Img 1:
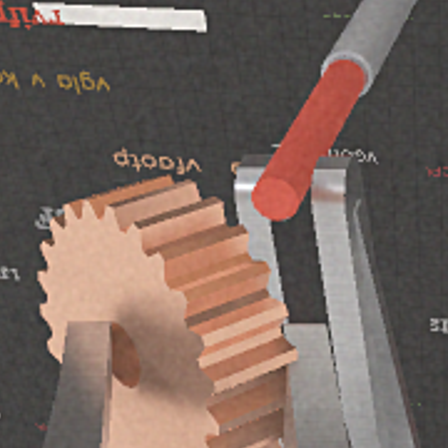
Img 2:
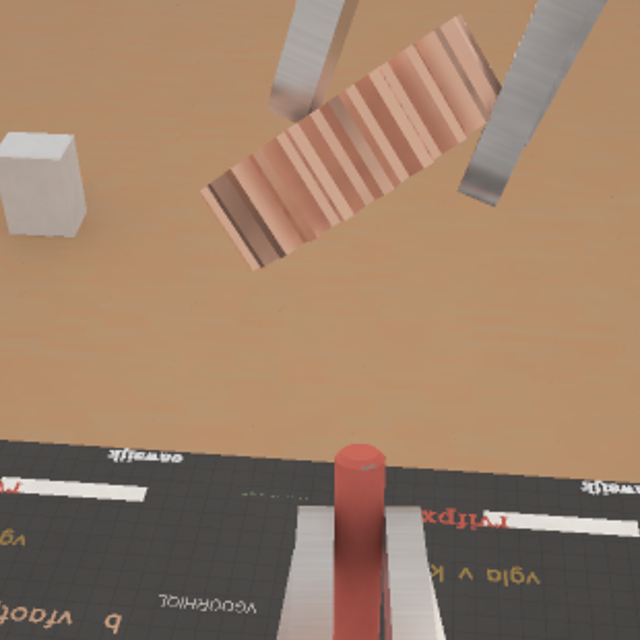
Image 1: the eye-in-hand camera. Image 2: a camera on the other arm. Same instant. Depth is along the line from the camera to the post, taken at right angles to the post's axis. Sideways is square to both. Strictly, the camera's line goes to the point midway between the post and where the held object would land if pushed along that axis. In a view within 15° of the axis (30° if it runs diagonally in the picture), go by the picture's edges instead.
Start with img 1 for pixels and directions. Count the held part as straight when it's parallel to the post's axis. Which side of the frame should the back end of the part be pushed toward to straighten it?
Right
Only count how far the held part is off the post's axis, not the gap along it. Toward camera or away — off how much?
3.0 mm toward the camera.
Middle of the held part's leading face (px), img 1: (198, 325)
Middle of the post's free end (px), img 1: (272, 202)
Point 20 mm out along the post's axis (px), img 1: (230, 275)
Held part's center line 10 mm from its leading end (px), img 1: (130, 351)
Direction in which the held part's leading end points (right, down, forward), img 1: [0.82, -0.30, 0.49]
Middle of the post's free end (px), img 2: (360, 451)
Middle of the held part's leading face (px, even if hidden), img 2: (376, 186)
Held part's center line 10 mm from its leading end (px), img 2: (332, 115)
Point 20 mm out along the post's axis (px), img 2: (363, 313)
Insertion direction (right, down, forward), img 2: [-0.01, 0.88, 0.47]
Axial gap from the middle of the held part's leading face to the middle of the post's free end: 35.7 mm
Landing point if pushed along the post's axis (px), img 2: (369, 443)
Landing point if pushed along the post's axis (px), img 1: (279, 186)
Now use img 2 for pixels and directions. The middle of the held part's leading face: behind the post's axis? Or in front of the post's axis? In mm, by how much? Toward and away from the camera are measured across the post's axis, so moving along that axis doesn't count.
2.7 mm behind
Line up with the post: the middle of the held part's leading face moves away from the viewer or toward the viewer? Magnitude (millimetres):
2.7 mm toward
